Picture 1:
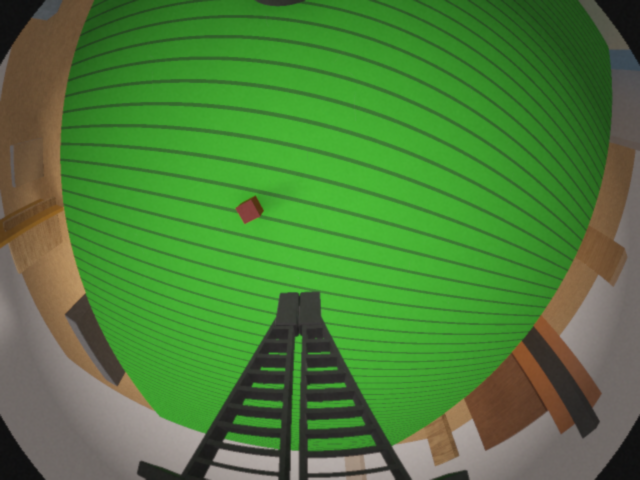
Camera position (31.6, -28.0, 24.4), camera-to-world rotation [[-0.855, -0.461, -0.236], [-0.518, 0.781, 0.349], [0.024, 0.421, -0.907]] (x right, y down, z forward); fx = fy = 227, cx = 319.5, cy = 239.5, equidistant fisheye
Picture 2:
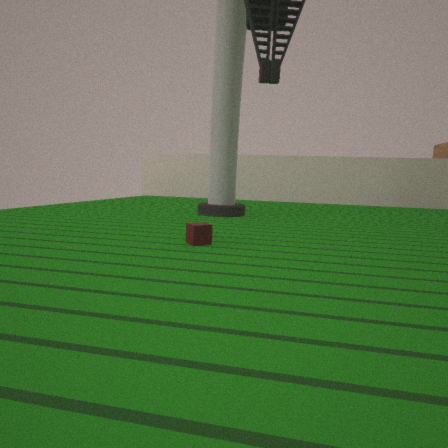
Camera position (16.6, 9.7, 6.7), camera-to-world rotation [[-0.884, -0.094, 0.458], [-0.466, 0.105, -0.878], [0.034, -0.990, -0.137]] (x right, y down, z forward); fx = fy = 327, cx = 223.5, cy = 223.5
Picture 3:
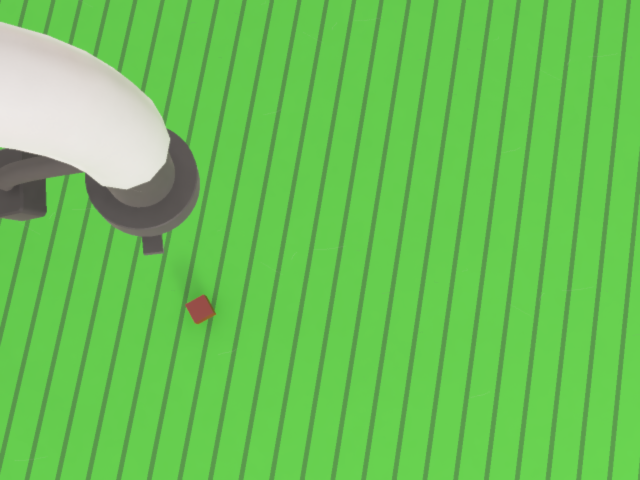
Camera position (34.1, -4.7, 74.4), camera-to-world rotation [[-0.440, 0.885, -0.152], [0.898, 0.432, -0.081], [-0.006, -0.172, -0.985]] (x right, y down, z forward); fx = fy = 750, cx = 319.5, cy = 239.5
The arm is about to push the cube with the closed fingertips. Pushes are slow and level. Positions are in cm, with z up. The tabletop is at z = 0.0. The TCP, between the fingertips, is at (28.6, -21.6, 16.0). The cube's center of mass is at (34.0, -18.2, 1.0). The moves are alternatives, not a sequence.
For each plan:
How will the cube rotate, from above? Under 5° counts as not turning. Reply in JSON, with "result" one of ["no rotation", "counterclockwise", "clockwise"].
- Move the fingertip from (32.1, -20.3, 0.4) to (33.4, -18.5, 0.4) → {"result": "clockwise"}
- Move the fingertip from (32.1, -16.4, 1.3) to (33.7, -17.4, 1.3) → {"result": "clockwise"}
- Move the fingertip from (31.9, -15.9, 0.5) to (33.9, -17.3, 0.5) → {"result": "clockwise"}
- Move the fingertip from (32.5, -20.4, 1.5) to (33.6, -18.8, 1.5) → {"result": "no rotation"}
